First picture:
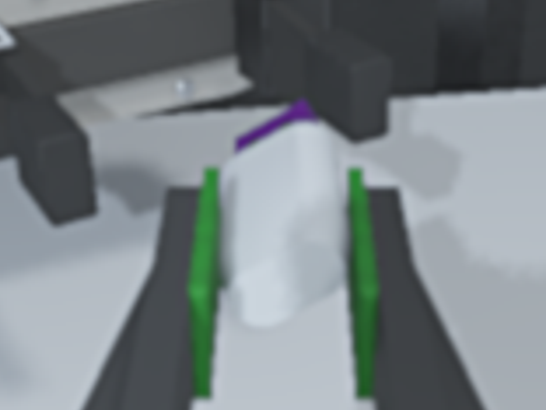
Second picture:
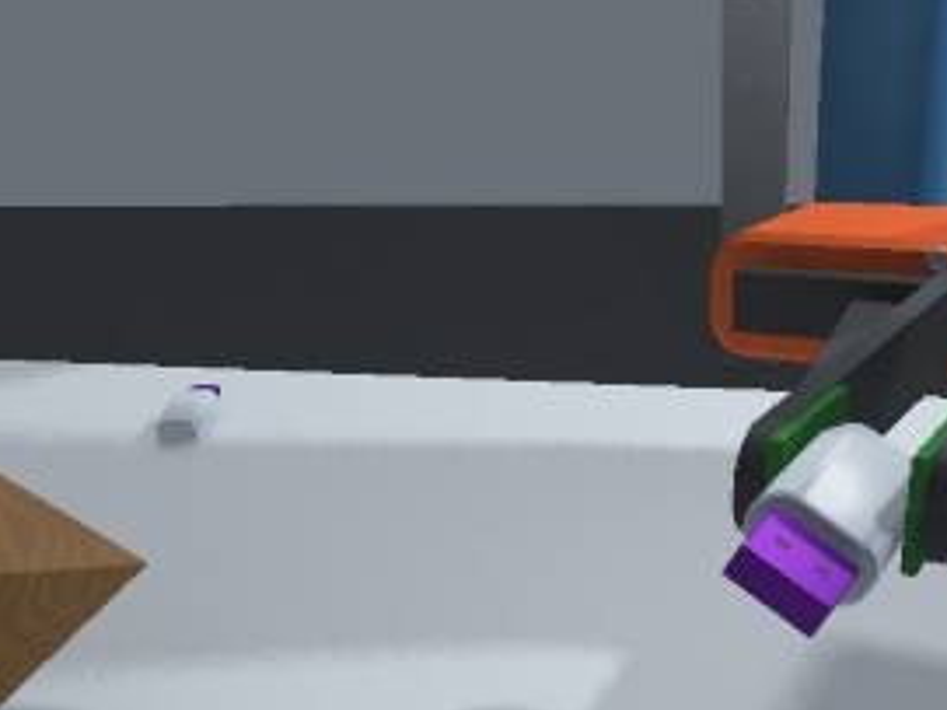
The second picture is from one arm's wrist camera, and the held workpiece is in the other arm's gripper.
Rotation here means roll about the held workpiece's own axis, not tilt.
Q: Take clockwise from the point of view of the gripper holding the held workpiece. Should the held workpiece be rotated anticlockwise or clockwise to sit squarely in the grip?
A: clockwise
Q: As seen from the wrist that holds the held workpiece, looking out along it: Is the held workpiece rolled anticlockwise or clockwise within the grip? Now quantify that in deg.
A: 30° anticlockwise
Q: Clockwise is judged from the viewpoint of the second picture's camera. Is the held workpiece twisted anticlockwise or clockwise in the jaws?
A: clockwise
